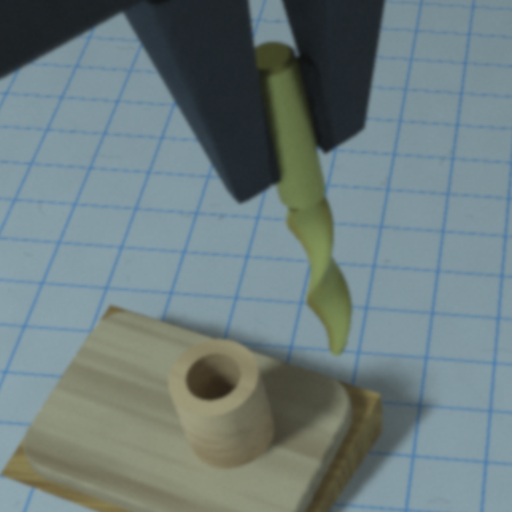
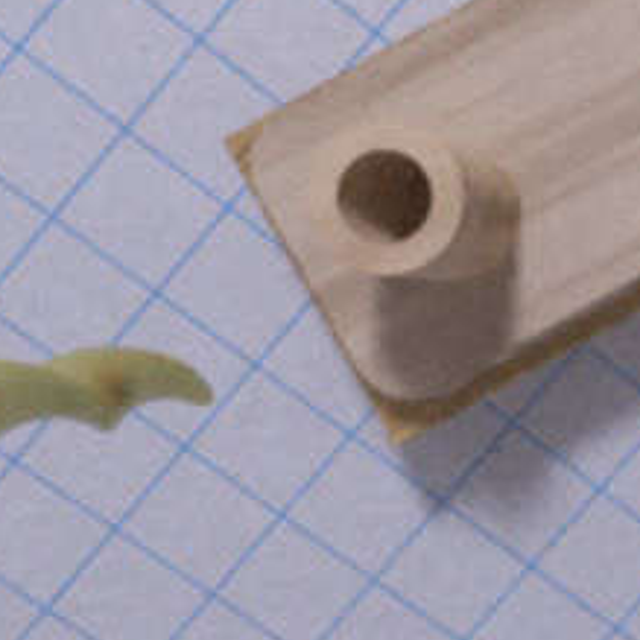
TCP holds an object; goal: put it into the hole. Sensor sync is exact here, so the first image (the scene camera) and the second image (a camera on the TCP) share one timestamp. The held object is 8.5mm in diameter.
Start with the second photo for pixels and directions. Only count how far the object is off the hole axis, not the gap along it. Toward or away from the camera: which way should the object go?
Toward the camera

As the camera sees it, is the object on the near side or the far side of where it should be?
the far side

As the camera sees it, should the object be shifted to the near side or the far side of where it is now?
the near side

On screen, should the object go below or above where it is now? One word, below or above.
above

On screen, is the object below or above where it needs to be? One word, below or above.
below

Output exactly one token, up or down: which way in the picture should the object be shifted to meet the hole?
up

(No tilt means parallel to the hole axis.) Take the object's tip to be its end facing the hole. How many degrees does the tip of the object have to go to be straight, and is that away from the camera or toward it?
6°, toward the camera

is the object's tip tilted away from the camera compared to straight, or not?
yes

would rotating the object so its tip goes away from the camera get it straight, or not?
no

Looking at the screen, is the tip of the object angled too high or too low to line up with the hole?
Too high

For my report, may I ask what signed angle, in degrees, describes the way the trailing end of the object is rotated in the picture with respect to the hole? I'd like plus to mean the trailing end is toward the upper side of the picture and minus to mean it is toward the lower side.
-2°

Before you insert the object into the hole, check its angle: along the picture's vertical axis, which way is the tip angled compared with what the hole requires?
Up
